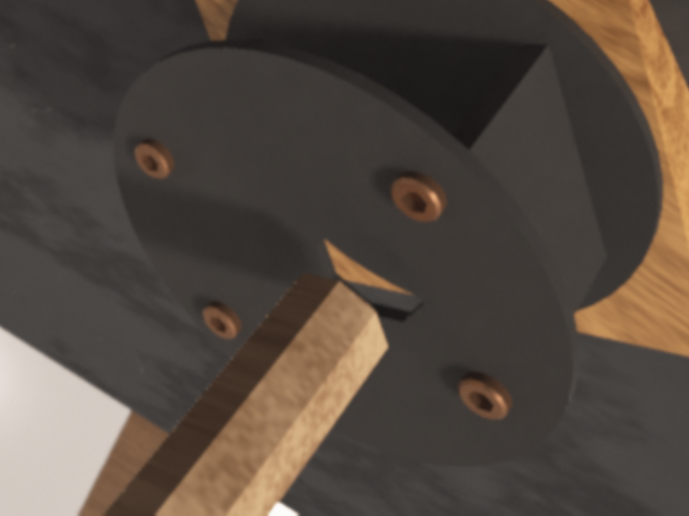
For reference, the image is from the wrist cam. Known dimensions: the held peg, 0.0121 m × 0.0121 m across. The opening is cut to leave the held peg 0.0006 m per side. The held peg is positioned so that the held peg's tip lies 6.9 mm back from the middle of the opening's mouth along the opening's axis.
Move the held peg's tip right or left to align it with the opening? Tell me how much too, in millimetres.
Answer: Left, 0.1 mm
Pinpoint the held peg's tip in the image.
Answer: (340, 312)
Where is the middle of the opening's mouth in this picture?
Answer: (368, 275)
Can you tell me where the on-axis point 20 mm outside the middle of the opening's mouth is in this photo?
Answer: (281, 390)
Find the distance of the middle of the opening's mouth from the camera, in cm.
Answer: 13.7 cm
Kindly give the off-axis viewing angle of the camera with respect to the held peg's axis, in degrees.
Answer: 56°
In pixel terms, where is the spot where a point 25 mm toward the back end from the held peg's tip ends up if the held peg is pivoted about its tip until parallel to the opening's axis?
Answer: (220, 471)
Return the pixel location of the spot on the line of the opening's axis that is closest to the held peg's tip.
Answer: (339, 312)
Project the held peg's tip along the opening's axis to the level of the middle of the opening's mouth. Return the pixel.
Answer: (368, 275)
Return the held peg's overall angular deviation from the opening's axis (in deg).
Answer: 0°
